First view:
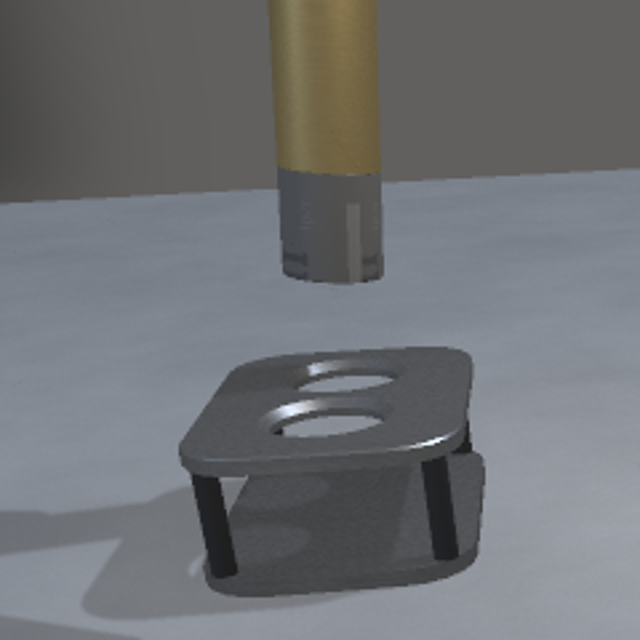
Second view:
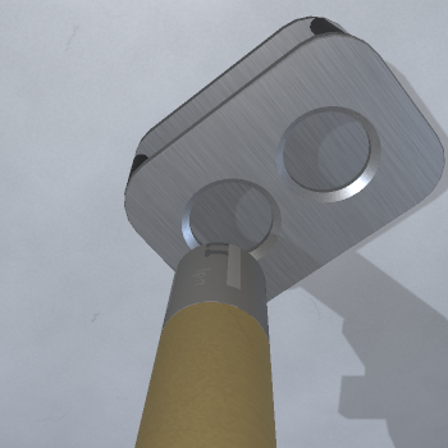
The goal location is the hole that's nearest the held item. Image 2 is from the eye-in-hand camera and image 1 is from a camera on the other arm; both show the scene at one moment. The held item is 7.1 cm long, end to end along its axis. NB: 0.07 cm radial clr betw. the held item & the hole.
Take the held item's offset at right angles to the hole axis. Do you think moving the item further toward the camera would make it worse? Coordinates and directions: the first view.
No

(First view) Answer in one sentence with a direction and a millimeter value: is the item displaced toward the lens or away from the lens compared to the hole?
It is displaced 5.0 mm away from the lens.

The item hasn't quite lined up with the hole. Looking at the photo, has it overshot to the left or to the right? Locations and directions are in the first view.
It has overshot to the right.

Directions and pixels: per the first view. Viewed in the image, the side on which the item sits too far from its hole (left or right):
Right

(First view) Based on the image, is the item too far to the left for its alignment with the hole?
No

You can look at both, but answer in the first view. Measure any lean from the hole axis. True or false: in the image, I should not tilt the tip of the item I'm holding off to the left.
True

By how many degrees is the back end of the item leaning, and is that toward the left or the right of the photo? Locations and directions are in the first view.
6°, toward the right.
